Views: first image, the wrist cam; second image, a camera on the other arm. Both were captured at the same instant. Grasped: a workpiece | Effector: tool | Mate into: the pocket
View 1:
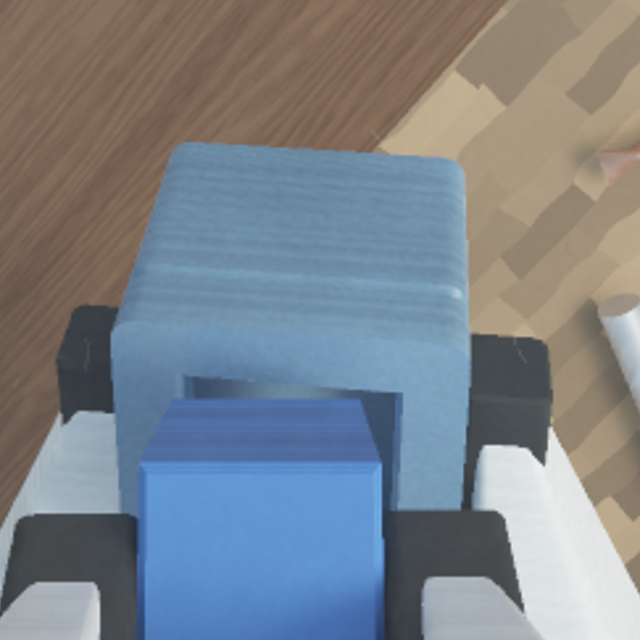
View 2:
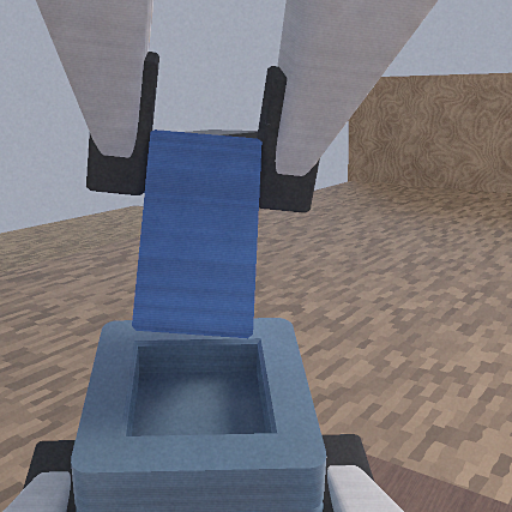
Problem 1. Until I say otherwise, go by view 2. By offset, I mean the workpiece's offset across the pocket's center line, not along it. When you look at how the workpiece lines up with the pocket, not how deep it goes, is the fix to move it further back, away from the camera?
No
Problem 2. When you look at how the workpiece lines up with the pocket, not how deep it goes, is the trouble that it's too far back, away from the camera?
Yes
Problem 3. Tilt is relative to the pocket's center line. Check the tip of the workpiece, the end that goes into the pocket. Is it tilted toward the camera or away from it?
Toward the camera
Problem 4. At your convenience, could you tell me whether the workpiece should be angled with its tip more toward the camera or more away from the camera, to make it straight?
Away
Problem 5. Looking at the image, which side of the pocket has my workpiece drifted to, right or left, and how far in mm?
Left, 1.4 mm
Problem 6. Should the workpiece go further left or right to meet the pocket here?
right
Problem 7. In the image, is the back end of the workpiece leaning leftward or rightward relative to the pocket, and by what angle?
Rightward, 5°
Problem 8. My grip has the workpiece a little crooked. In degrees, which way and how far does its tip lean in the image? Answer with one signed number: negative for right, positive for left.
5°
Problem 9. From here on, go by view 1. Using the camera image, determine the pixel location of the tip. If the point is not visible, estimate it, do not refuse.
(266, 497)
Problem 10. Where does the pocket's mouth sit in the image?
(287, 471)
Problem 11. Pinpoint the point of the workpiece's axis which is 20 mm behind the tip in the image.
(262, 549)
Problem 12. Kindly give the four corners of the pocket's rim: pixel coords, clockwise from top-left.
(181, 380), (395, 398), (389, 558), (187, 539)
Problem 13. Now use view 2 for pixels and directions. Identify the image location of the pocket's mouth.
(198, 382)
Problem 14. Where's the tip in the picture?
(189, 333)
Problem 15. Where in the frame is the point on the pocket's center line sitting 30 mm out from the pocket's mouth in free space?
(196, 224)
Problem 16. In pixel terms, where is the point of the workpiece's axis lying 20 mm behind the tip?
(197, 220)
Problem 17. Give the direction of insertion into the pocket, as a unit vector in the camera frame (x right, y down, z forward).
[0.01, 0.95, 0.32]
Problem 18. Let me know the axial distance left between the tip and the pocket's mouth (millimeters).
7.3 mm
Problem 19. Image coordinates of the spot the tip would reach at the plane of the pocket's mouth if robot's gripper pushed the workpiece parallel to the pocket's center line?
(189, 368)
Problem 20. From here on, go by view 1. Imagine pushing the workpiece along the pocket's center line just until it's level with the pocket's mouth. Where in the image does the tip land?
(274, 444)
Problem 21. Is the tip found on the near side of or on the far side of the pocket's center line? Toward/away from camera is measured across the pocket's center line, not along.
Near side
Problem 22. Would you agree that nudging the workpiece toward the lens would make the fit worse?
Yes
